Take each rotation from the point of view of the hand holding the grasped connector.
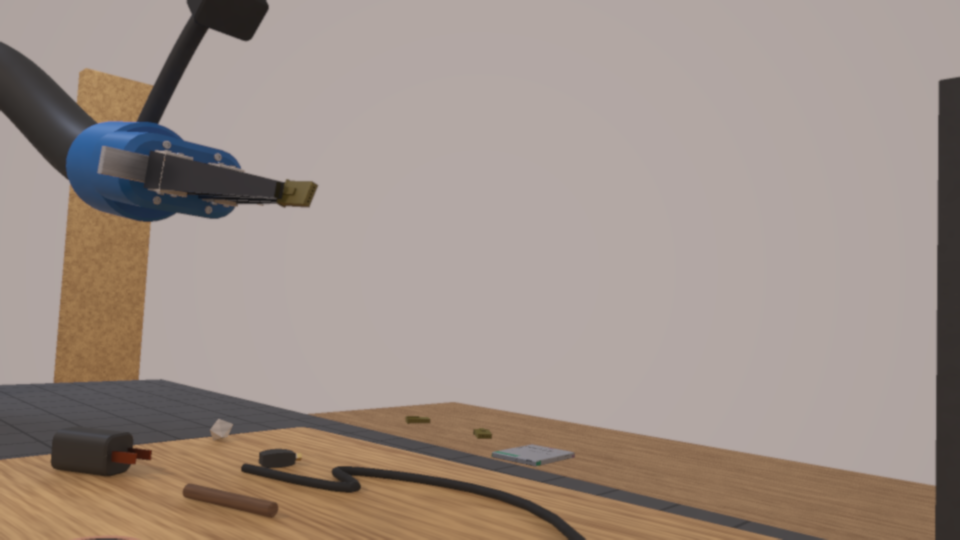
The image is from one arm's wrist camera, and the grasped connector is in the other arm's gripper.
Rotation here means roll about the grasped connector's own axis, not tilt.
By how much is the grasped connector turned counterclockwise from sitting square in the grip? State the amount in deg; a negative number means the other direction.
17
